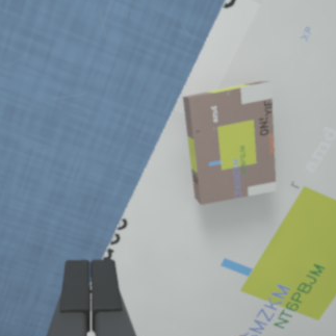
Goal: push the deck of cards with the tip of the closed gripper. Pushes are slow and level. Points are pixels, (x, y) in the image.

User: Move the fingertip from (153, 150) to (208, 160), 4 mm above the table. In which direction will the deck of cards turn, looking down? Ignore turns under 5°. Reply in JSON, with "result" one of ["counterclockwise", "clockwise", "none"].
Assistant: {"result": "counterclockwise"}
